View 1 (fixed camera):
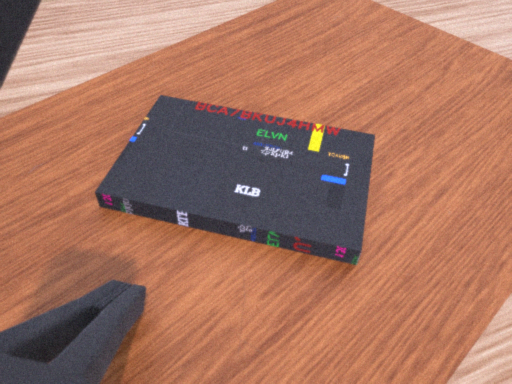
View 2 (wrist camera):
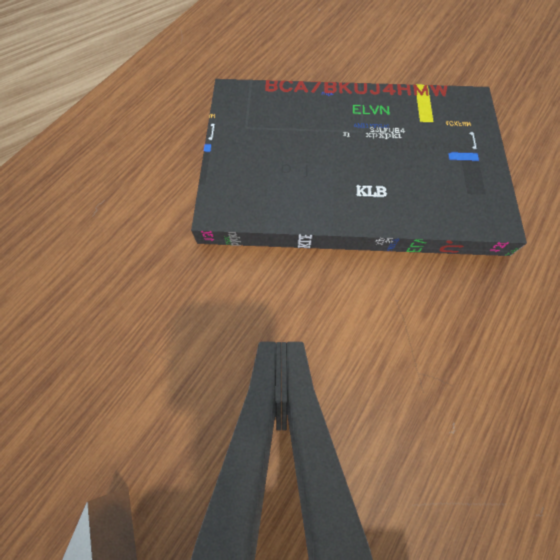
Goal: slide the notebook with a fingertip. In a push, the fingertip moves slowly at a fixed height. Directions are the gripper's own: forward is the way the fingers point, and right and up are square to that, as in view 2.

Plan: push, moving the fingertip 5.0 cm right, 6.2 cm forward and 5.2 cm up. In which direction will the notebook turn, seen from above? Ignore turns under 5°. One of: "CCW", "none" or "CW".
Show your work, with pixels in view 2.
The push goes from [281, 355] to [385, 187].
In view 2, it goes mostly up.
The center of mass is at [351, 160].
The push's line passes right of the center of mass.
Pushing up, right of the center of mass, turns it counterclockwise.
Answer: CCW
